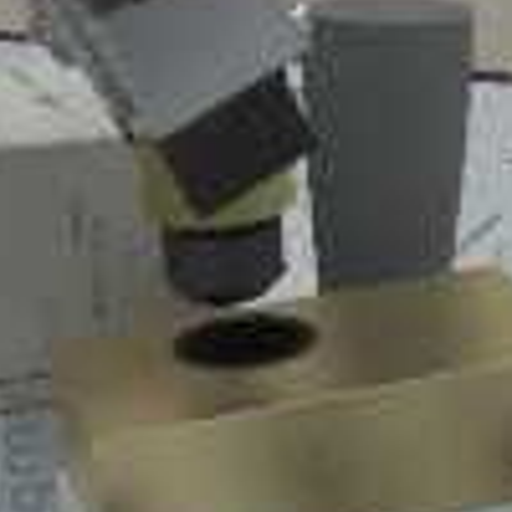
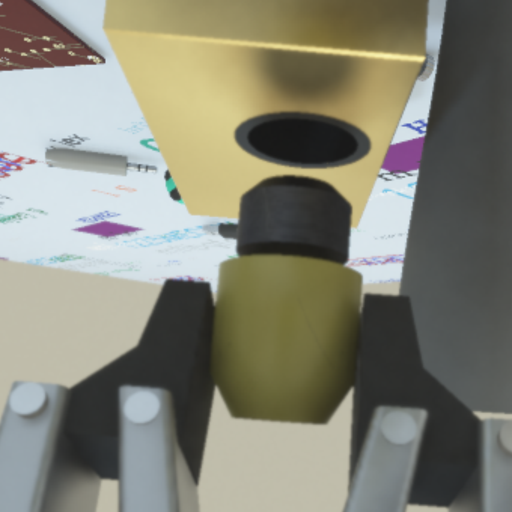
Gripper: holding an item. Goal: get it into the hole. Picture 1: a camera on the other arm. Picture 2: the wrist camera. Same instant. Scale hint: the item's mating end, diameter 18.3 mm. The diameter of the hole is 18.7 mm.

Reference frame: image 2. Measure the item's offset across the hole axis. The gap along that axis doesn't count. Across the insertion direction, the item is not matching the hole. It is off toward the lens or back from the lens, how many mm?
Toward the lens, 2.1 mm.

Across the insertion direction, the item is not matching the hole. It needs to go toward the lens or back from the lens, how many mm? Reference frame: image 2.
Back from the lens, 2.1 mm.
